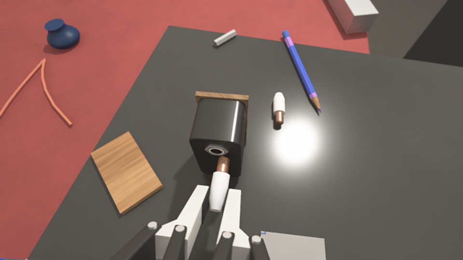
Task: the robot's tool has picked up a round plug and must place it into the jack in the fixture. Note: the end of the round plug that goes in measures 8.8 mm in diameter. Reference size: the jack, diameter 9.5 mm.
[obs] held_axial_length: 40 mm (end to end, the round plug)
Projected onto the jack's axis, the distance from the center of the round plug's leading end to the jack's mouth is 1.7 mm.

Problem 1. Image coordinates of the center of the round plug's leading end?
(224, 157)

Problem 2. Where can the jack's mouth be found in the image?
(216, 151)

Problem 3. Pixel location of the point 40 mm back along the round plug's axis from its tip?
(215, 210)

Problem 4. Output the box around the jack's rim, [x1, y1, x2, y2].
[210, 148, 222, 154]

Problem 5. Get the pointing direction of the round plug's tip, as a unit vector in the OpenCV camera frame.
[0.14, -0.85, 0.51]

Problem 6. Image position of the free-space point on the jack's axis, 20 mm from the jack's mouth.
(212, 176)

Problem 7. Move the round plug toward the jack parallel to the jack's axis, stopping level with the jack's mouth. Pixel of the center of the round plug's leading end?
(224, 155)

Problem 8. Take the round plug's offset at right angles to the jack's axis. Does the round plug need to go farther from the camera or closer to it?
Closer to the camera, by 5.8 mm.

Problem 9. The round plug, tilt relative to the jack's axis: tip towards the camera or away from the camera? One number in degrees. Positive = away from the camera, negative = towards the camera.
0.4

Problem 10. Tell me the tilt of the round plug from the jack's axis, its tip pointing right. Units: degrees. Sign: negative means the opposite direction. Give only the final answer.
0.7
